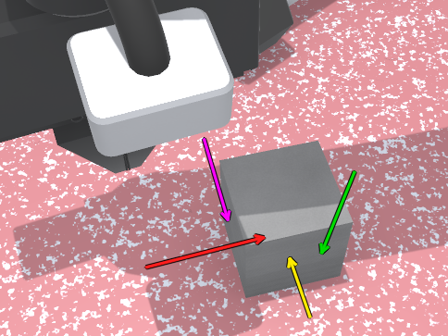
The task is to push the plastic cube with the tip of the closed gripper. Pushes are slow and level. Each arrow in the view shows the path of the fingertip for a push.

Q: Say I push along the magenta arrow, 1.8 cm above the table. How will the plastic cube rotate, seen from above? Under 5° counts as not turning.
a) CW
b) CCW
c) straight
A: b
